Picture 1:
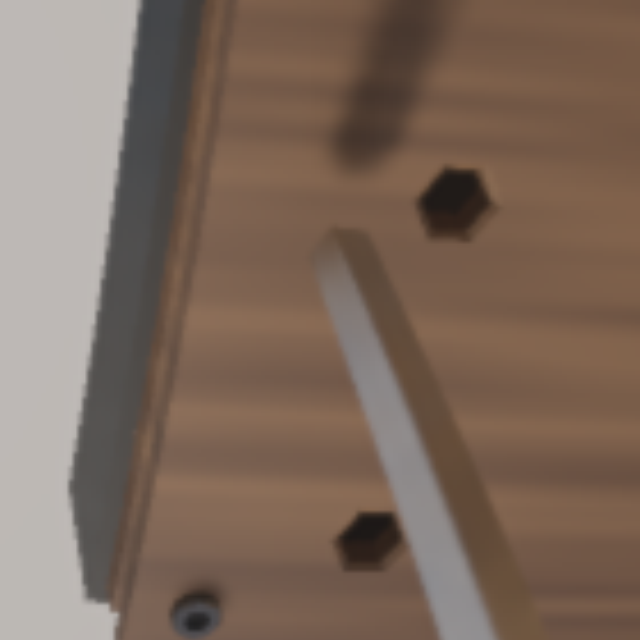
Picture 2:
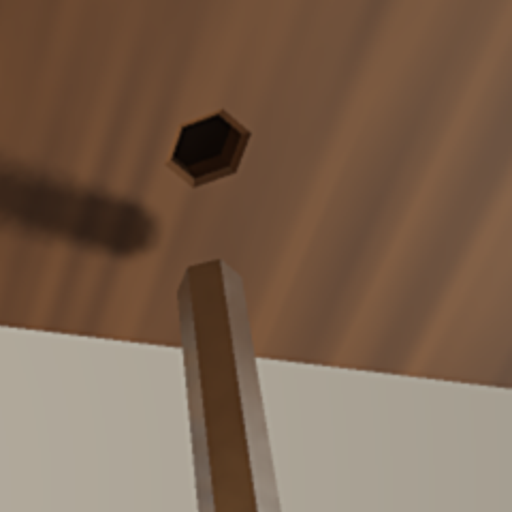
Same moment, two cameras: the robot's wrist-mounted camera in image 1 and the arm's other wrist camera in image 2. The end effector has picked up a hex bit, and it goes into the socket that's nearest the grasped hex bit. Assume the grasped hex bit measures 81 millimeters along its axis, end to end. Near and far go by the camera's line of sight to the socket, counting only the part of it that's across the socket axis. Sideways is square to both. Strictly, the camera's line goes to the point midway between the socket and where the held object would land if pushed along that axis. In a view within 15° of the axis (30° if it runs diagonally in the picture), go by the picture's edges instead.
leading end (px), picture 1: (343, 257)
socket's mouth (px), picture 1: (458, 203)
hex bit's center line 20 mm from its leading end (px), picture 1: (391, 374)
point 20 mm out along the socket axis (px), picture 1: (545, 349)
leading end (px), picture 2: (208, 282)
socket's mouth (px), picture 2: (207, 149)
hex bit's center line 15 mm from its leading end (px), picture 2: (221, 384)
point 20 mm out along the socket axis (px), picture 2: (278, 249)
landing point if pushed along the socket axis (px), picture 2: (193, 256)
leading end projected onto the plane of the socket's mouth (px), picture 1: (326, 222)
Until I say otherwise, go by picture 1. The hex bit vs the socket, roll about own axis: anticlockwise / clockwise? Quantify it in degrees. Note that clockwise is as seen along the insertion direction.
0°
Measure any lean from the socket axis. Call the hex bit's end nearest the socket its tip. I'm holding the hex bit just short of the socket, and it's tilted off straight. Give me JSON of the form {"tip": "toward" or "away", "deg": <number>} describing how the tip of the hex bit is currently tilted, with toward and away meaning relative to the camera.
{"tip": "away", "deg": 10}
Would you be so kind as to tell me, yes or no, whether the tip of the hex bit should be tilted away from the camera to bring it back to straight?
No
